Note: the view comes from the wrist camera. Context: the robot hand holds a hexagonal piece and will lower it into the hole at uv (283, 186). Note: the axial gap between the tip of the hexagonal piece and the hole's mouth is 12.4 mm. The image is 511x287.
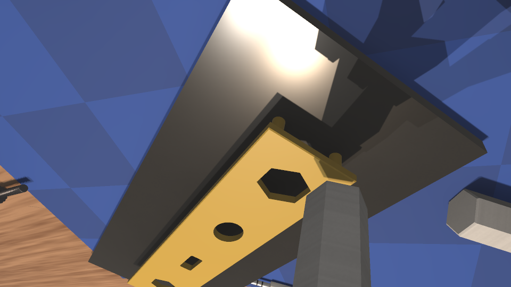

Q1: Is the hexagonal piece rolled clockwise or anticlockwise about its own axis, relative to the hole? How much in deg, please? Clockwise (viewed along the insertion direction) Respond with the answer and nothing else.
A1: 2° clockwise

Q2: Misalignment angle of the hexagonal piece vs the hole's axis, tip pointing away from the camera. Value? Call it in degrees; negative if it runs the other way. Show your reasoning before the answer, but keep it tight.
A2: If it were straight, the hexagonal piece would be seen about 51° from end-on
It's seen about 46° from end-on
Its tail end leans 51 - 46 = 5° nearer to the camera, so its tip points further from the camera
Answer: 5

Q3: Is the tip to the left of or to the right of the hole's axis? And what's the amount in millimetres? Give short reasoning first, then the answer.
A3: Tip at [336, 201], hole at [283, 186]
Gap along the axis ≈ 12.4 mm
Pushed straight in, it lands at [337, 173]
Its miss has a component of 52.0 px to the right
Scale that way ≈ 2.71 px/mm
Offset = 52.0 / 2.71 = 19.2 mm
Answer: 19.2 mm right

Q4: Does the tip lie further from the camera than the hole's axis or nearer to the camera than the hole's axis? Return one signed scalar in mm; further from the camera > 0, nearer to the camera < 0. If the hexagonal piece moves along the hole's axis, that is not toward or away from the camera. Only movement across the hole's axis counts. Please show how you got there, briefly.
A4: Tip at [336, 201], hole at [283, 186]
Gap along the axis ≈ 12.4 mm
Pushed straight in, it lands at [337, 173]
Its miss has a component of 19.1 px nearer to the camera
Scale that way ≈ 1.78 px/mm
Offset = 19.1 / 1.78 = 10.7 mm
Answer: -10.7
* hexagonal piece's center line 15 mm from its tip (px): [334, 238]
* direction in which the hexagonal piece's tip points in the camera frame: [0.23, -0.59, 0.77]
